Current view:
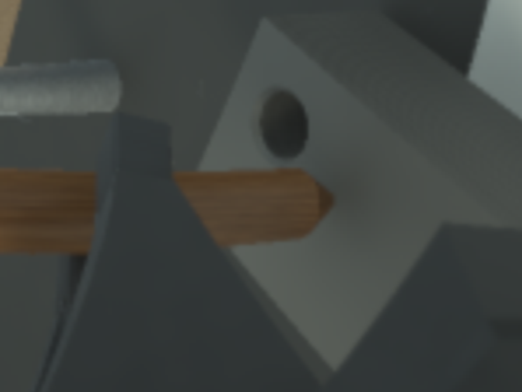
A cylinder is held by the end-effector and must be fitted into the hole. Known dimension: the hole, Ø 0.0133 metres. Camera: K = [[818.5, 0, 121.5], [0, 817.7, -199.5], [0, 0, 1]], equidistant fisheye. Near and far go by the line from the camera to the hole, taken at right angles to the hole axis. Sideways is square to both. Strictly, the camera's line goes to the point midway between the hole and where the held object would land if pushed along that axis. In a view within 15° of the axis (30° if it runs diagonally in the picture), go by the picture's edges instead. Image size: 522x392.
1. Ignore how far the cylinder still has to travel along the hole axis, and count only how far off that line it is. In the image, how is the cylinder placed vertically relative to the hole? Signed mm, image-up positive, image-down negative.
-16 mm

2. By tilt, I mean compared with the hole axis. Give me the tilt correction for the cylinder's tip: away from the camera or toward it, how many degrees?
Away from the camera, 5°

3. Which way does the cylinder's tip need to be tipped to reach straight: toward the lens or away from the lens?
Away from the lens, by 5°.

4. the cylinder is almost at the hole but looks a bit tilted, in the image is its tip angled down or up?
its tip is angled down.

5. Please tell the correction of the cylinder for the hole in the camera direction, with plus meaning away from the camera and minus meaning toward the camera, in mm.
+10 mm

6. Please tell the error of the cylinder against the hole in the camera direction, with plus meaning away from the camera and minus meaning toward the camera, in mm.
-10 mm
